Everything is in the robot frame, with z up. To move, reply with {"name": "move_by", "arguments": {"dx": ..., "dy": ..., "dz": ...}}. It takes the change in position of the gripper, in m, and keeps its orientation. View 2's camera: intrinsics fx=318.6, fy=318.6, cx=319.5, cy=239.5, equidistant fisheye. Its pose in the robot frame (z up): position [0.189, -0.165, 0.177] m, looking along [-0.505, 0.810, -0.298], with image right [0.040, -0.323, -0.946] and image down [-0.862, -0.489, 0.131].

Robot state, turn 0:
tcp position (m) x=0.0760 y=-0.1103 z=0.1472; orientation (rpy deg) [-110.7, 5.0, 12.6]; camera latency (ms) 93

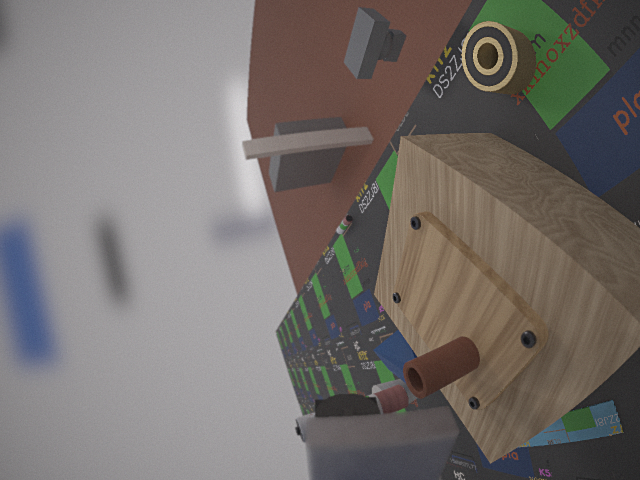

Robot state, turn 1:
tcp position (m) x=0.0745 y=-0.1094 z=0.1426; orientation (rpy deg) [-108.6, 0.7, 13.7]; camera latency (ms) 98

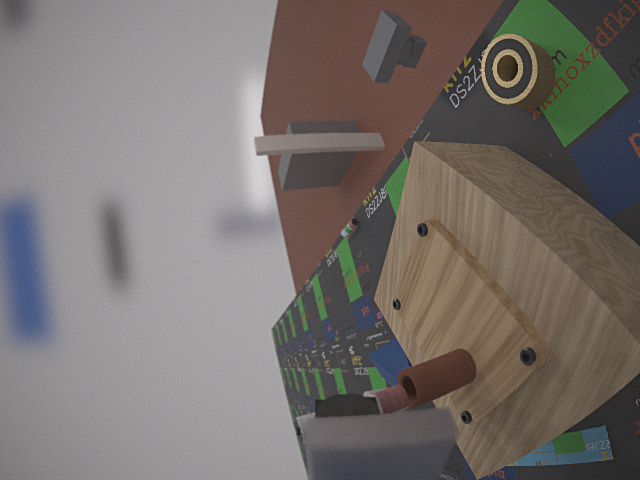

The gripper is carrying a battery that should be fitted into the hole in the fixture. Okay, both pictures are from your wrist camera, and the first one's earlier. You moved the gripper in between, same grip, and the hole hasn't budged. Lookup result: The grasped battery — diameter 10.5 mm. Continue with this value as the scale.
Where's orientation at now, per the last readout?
[-108.6, 0.7, 13.7]
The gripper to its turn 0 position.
{"name": "move_by", "arguments": {"dx": 0.0015, "dy": -0.0009, "dz": 0.0046}}
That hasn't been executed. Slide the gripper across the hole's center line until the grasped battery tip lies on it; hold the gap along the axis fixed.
{"name": "move_by", "arguments": {"dx": -0.0005, "dy": 0.0023, "dz": 0.0000}}
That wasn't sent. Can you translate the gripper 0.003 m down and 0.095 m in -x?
{"name": "move_by", "arguments": {"dx": -0.0950, "dy": 0.0000, "dz": -0.0030}}
